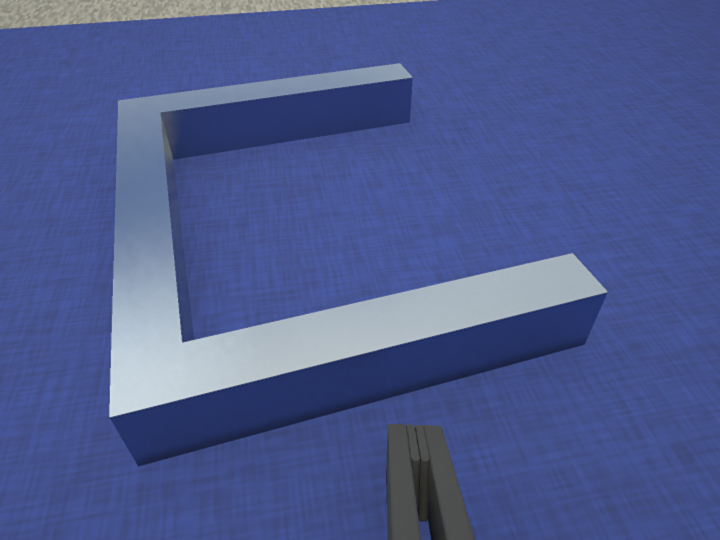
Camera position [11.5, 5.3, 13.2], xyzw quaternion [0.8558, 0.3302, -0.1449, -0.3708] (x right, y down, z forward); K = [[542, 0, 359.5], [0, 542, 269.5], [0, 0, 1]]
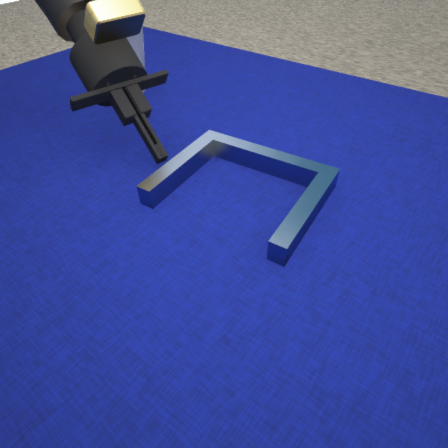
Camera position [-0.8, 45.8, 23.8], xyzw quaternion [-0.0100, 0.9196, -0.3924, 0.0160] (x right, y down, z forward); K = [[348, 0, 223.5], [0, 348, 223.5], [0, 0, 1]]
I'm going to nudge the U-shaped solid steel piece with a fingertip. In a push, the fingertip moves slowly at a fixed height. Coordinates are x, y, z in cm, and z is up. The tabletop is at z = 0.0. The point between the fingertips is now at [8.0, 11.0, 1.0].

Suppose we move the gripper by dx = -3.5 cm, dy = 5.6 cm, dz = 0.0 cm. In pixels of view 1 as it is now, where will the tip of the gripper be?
[435, 268]

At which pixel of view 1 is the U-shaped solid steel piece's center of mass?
[259, 210]

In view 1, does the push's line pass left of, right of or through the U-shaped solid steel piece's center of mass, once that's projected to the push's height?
Right of it

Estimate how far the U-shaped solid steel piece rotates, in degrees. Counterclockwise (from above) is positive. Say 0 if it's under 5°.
16
